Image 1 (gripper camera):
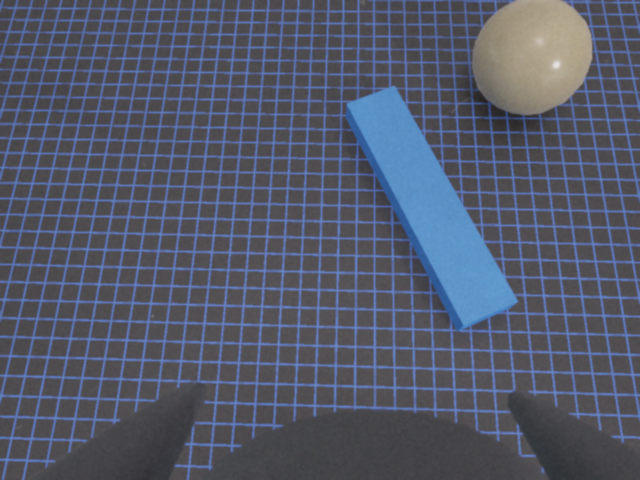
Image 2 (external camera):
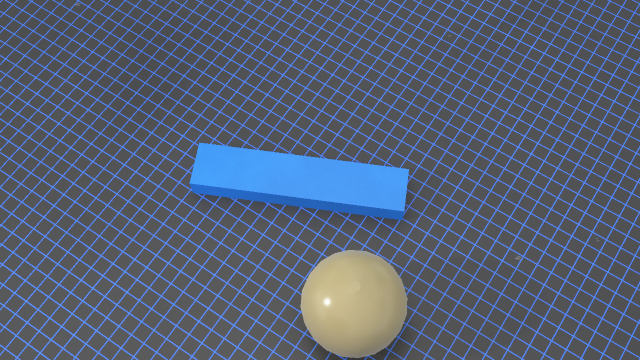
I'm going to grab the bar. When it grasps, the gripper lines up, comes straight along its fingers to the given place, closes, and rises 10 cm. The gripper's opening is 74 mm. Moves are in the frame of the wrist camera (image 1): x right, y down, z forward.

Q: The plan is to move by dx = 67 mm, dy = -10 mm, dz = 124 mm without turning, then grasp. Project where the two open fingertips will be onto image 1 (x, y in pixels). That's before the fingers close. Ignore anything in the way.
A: (401, 299) and (559, 302)

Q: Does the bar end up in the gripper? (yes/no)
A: yes
